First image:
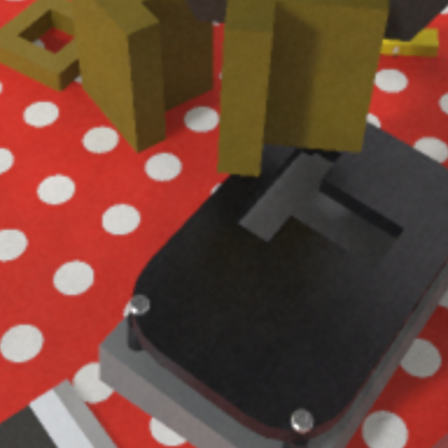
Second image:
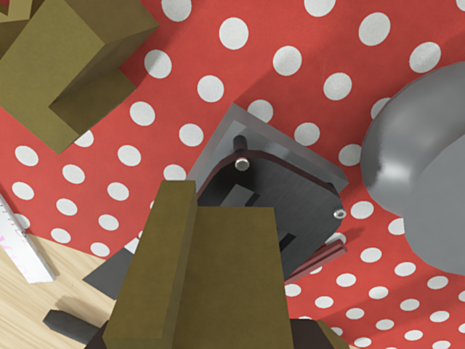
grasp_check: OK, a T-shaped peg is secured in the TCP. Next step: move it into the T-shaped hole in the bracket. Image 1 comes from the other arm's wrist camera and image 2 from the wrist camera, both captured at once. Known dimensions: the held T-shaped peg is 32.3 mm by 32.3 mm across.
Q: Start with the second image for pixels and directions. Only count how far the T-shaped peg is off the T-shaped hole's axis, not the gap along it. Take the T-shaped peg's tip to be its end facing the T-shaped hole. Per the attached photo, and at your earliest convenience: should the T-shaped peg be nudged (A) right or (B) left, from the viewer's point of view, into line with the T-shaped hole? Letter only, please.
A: A

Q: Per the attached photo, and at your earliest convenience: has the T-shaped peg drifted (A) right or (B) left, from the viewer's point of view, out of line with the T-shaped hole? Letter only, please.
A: B

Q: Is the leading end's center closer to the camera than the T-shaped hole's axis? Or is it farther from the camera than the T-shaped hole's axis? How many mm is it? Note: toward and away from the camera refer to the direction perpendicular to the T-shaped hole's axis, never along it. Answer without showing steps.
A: Closer, 15.8 mm

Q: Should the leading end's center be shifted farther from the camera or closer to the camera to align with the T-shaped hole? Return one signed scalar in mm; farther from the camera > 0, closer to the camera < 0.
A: 15.8

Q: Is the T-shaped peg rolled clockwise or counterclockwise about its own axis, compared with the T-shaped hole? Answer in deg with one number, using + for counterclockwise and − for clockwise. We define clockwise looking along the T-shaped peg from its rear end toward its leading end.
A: 30.9
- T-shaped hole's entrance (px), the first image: (330, 210)
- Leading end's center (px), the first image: (291, 124)
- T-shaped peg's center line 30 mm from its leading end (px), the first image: (303, 33)
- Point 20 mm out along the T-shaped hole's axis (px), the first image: (343, 157)
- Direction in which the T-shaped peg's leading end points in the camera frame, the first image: [-0.05, 0.72, 0.69]
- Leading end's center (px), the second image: (220, 223)
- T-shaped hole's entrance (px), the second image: (250, 232)
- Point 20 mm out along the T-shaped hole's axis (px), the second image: (255, 277)
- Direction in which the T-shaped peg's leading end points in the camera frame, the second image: [0.02, -0.55, 0.84]
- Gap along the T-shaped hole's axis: 11.1 mm
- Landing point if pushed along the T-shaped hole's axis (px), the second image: (220, 200)
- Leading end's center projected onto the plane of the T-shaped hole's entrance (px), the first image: (286, 153)

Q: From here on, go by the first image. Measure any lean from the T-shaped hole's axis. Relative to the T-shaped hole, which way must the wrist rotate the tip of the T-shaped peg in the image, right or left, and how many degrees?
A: Left, 2.8 degrees

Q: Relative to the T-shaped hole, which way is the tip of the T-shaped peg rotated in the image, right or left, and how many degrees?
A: Right, 2.8 degrees

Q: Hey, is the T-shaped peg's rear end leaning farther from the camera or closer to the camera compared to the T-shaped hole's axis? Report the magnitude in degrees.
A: Farther, 0.2°

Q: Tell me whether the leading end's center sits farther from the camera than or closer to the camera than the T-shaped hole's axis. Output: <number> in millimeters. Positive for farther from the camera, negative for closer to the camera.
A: 13.5

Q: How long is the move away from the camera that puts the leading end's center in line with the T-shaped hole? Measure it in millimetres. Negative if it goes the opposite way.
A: -13.5
